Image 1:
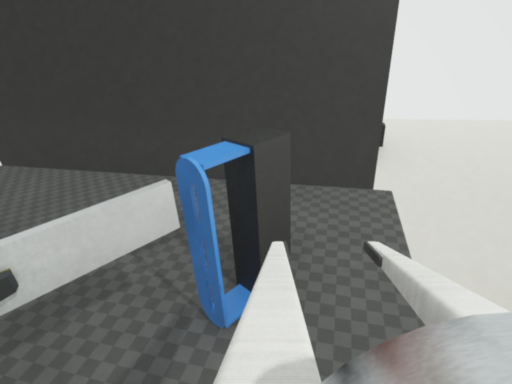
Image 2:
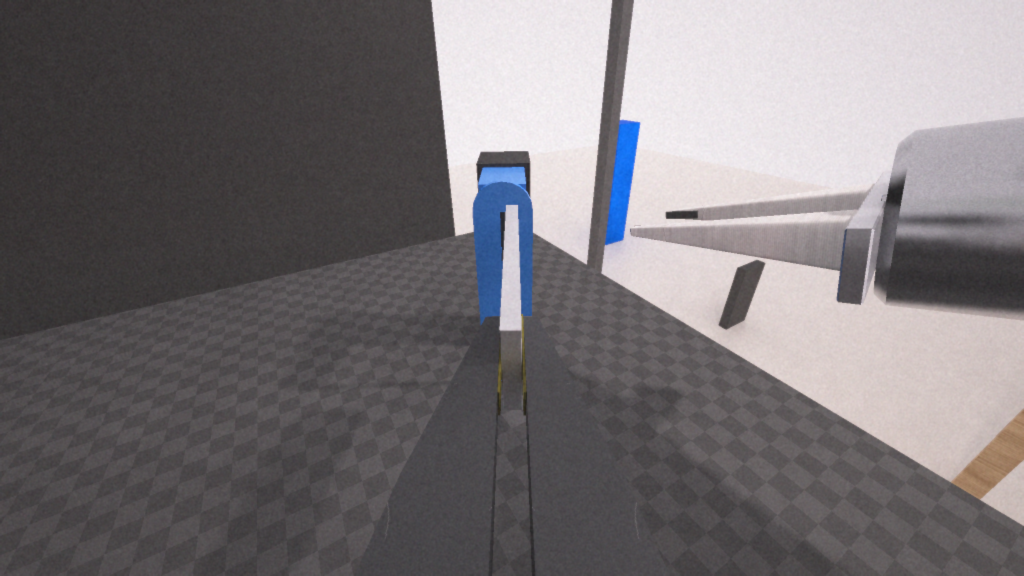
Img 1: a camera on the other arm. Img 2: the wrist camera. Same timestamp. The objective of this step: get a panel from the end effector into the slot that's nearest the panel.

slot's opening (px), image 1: [195, 205]
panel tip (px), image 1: [173, 203]
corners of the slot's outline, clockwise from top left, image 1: [188, 182], [194, 185], [201, 227], [195, 224]
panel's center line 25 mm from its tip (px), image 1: [128, 222]
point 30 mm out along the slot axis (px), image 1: [148, 227]
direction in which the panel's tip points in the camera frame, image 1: [0.71, -0.35, 0.61]
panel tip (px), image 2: [512, 233]
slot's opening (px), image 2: [506, 238]
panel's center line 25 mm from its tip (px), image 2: [512, 256]
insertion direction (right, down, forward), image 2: [0.00, -0.51, 0.86]
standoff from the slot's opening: 15.2 mm
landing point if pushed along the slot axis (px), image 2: [512, 222]
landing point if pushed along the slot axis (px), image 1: [196, 193]

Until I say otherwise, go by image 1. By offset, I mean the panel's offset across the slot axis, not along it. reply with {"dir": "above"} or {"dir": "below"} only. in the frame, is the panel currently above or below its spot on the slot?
{"dir": "above"}

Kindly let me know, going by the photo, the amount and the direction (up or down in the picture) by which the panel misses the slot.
Up, 6.0 mm

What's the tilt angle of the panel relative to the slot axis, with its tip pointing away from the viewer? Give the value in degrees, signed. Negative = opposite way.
0

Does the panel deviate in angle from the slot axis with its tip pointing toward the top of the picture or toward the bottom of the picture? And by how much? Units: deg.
0 degrees

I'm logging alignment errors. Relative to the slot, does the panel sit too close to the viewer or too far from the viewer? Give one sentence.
It sits too close to the viewer.

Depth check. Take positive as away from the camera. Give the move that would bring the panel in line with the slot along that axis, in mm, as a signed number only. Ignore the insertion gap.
+7.5

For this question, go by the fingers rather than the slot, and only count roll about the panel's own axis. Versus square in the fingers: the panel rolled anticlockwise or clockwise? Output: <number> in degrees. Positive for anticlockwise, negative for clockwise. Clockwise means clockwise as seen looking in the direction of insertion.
1

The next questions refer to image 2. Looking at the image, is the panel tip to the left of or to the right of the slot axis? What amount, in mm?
2.9 mm right

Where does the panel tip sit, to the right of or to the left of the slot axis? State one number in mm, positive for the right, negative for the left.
2.9
